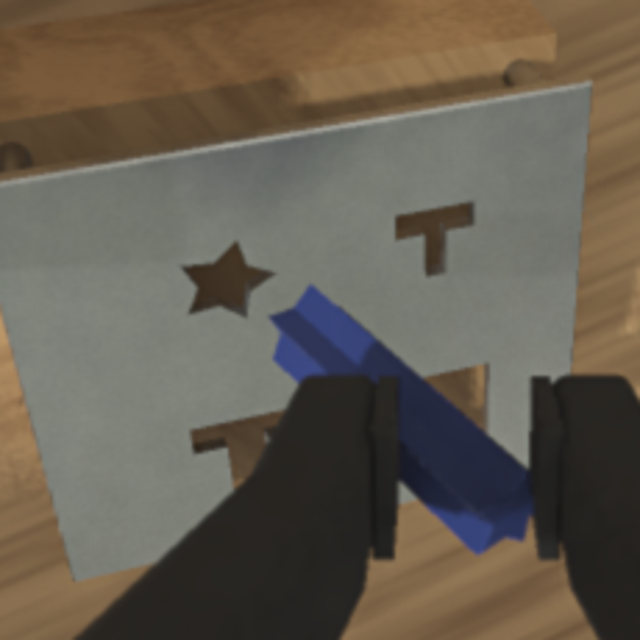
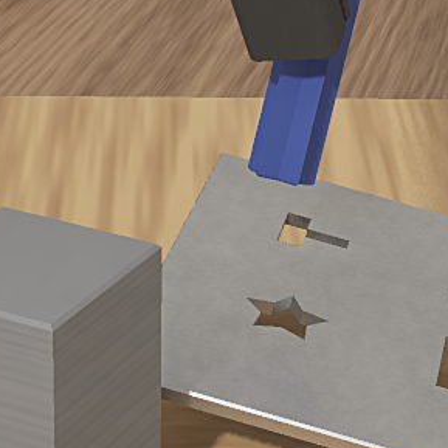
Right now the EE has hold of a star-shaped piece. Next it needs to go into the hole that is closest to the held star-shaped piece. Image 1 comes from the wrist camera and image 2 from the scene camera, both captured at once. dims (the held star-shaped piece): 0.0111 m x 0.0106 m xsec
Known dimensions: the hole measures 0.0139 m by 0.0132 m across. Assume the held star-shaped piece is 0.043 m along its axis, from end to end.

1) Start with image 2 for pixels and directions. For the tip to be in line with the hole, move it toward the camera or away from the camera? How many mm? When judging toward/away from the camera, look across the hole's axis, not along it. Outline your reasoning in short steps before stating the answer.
Image 2: tip at (279, 179), hole at (285, 315)
Image 1: tip at (300, 322), hole at (225, 283)
Let g be the gap along the axis, d the offset away from image 2's camera, and s the offset to the right in image 2
s ≈ -6.3 mm
In image 2 it looks 20.7 mm out along the axis: 0.88 g + 0.48 d + 0.01 s = 20.7
In image 1 it looks 7.3 mm across the axis (right is positive): 1.0 d - 0.09 s = 7.3
Solving: g = 19.9 mm, d = 6.7 mm
Final answer: toward, 6.7 mm
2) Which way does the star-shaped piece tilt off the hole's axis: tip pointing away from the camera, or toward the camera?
toward
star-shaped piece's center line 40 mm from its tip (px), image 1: (496, 500)
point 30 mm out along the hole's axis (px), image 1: (272, 423)
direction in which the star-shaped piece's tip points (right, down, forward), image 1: [-0.60, -0.49, 0.63]
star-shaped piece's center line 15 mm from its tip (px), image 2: (301, 87)
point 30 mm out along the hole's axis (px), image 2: (328, 149)
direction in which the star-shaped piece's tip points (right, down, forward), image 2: [-0.24, 0.97, 0.08]
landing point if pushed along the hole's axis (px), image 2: (252, 286)
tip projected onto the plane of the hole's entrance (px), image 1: (266, 235)
